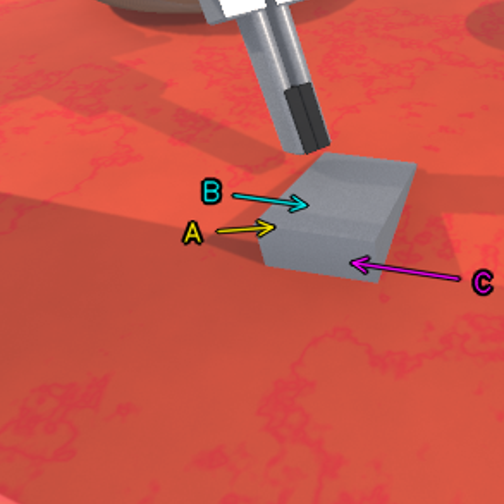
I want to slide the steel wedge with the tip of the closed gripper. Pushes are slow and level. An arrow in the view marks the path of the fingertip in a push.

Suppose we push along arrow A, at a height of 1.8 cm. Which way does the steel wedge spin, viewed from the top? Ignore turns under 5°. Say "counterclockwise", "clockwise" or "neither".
counterclockwise
